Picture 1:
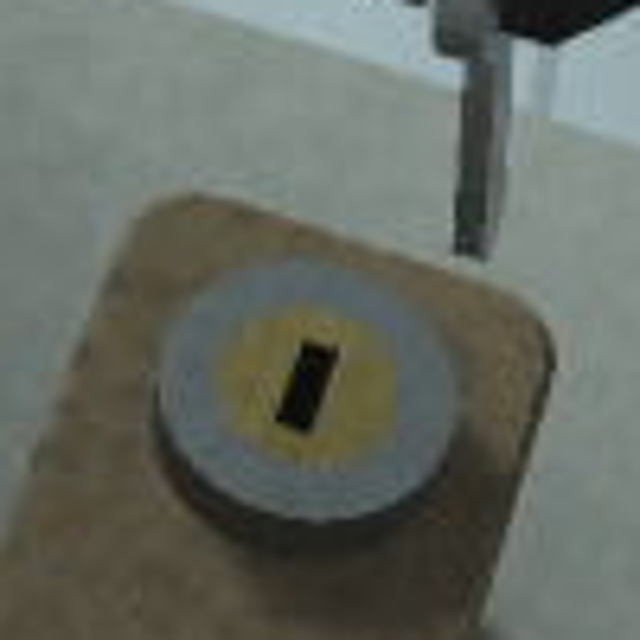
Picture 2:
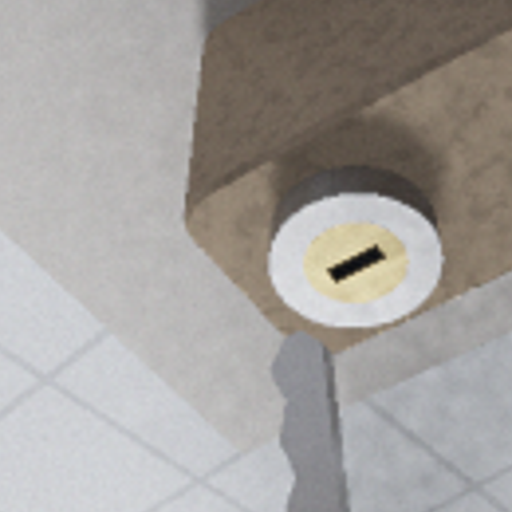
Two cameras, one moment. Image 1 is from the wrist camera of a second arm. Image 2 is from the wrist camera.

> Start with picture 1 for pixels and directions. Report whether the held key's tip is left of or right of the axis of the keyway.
right
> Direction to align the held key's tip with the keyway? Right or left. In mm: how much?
left, 8.8 mm
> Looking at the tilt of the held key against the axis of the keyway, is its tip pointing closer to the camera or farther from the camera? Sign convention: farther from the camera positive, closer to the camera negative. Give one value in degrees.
0
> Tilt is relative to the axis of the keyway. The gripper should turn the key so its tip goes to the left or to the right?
So the tip goes to the left.
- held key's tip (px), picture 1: (478, 244)
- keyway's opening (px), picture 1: (306, 386)
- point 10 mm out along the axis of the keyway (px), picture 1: (322, 307)
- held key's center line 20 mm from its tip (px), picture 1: (492, 50)
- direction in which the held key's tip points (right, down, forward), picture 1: [0.10, 0.67, 0.73]
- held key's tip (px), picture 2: (298, 338)
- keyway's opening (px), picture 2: (355, 263)
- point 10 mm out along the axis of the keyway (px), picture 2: (359, 321)
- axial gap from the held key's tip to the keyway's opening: 18.9 mm
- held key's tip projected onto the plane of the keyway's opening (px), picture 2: (296, 225)
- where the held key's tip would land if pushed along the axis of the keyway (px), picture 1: (438, 397)
